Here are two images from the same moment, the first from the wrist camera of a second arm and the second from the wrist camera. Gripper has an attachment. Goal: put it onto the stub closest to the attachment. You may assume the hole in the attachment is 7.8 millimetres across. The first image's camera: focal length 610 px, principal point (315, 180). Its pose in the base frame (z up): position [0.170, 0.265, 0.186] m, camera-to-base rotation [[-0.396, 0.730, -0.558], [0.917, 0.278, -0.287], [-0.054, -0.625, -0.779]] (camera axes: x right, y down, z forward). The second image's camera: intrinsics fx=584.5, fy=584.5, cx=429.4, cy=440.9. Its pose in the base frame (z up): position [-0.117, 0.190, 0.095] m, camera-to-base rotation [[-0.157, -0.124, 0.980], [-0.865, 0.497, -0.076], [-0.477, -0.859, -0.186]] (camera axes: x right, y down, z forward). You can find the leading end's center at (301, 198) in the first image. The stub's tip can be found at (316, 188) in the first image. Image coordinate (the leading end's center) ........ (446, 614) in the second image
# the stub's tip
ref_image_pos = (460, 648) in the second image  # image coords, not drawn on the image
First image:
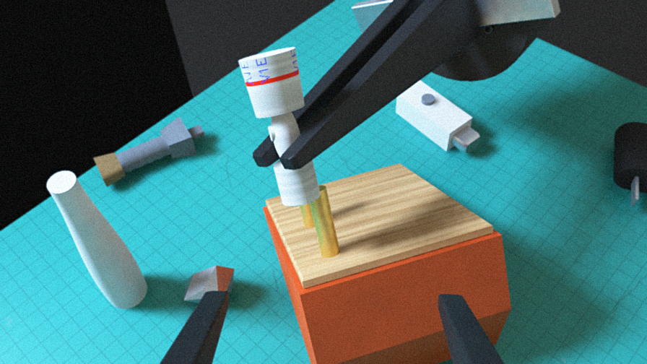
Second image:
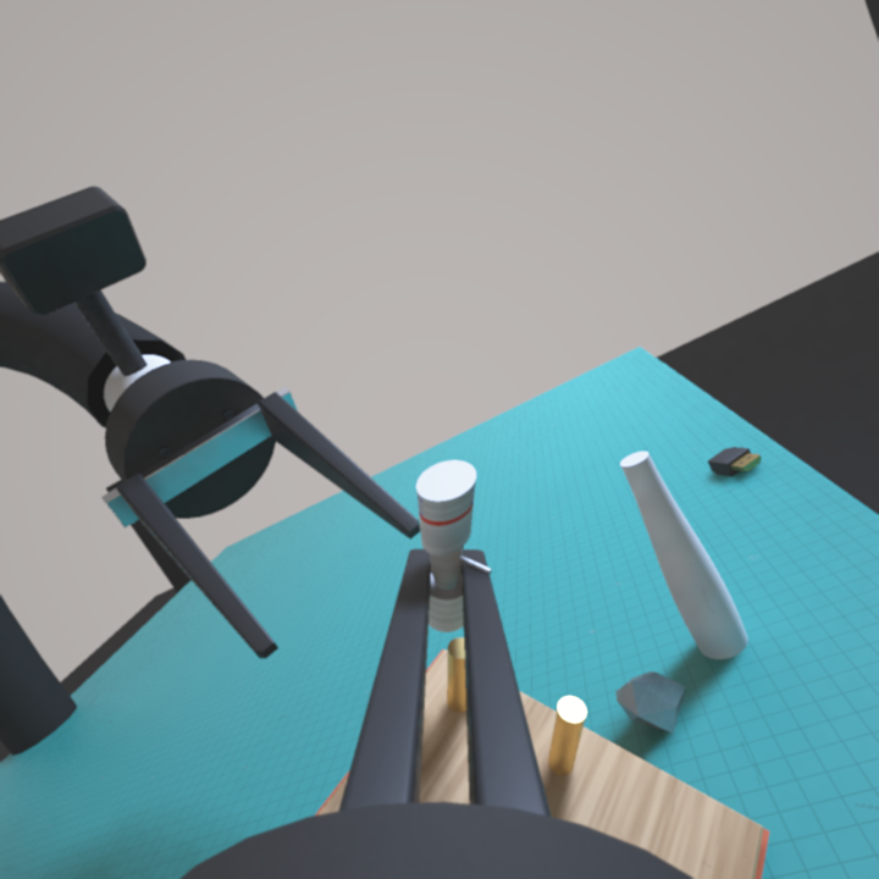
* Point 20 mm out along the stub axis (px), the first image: (305, 138)
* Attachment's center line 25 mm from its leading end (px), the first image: (285, 132)
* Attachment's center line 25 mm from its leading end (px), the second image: (446, 556)
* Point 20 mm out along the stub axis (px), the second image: (461, 602)
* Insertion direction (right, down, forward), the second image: [0.01, 0.84, 0.55]
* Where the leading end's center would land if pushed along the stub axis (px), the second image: (446, 617)
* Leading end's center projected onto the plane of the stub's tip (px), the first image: (302, 201)
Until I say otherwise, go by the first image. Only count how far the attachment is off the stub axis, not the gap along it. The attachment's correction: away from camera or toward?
Away from the camera.
